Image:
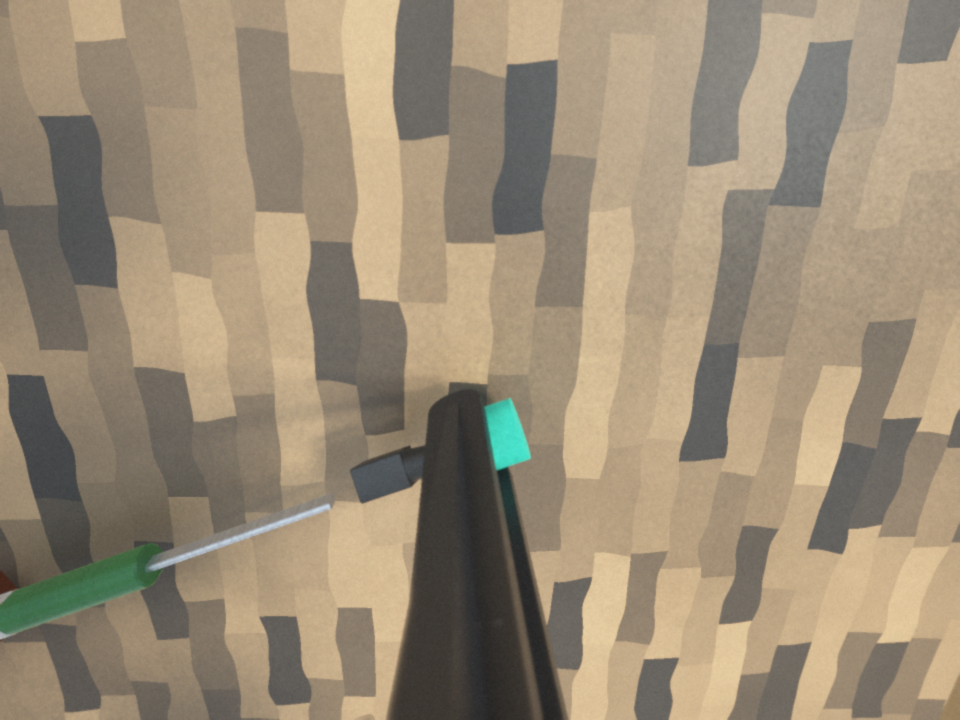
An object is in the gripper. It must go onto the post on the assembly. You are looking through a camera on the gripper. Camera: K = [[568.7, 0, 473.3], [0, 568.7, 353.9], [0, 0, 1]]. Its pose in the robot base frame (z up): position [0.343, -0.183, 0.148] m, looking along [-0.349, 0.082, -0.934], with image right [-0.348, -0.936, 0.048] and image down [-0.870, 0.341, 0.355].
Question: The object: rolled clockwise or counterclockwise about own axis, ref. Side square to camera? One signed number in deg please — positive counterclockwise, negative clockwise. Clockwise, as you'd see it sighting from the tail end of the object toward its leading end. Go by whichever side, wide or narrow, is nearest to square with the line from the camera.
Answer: 6

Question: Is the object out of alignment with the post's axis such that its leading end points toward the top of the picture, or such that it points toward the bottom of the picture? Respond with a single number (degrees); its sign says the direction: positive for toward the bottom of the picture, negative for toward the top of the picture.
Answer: 0

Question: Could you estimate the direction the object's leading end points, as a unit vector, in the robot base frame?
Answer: [0.00, 1.00, -0.02]

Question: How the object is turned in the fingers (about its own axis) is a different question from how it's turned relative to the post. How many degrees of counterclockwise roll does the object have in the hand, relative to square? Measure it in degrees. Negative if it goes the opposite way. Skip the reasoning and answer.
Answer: -23

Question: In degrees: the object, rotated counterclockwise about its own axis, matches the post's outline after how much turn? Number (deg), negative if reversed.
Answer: 23

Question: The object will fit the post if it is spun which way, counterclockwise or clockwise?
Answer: counterclockwise

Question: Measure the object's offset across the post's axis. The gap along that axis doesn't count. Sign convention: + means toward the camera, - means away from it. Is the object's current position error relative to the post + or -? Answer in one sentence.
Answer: The error is +.

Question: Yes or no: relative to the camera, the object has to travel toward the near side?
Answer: No

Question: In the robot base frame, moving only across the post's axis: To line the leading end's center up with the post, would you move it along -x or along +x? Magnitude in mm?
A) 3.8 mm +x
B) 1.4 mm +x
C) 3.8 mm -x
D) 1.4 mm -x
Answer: C

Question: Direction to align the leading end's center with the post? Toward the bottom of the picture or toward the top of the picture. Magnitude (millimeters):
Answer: Down, 2.1 mm

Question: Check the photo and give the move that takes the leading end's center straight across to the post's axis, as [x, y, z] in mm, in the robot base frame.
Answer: [-3.8, 0.0, -2.4]

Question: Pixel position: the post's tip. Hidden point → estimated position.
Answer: (332, 500)

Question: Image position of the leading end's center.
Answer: (362, 481)

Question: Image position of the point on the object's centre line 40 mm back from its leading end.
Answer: (502, 434)

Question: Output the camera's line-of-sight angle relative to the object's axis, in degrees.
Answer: 70°

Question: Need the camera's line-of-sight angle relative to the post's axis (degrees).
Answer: 68°

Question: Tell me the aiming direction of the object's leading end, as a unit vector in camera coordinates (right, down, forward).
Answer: [-0.94, 0.33, 0.10]

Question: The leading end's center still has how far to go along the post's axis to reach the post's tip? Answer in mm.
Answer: 11.2 mm

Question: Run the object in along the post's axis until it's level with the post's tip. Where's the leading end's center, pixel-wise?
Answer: (324, 495)
